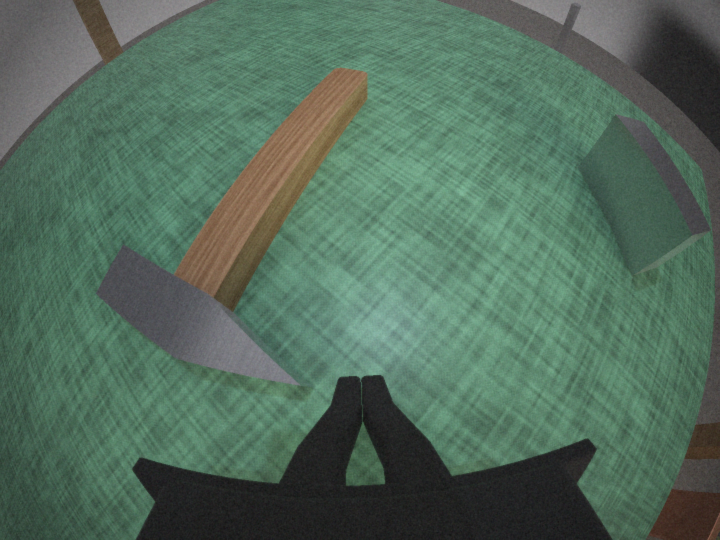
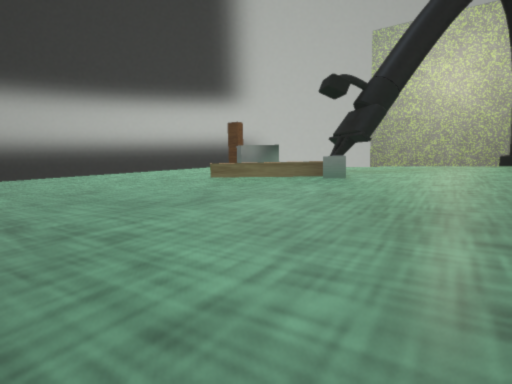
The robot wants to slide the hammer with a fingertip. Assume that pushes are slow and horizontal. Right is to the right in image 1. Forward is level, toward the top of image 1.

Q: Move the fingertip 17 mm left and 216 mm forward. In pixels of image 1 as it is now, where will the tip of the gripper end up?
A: (338, 73)

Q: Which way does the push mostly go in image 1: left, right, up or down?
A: up

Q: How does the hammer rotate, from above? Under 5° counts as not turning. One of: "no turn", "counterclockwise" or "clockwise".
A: counterclockwise
